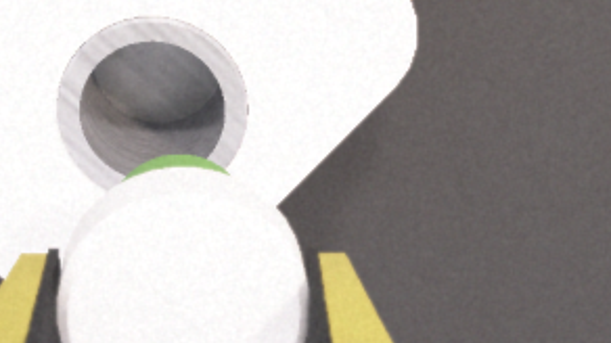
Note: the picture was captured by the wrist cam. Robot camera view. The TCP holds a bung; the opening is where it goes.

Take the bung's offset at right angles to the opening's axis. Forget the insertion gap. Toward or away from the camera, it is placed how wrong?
Too far away from the camera

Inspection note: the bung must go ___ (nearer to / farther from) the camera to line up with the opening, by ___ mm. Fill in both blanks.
Nearer to, 3.5 mm

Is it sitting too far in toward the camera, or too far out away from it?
Too far out away from it

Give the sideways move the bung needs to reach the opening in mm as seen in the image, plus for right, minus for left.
-3.9 mm

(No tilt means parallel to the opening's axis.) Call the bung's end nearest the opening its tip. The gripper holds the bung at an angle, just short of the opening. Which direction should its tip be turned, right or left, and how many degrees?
Right, 2.1 degrees

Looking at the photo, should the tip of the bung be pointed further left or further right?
It should be pointed further right.
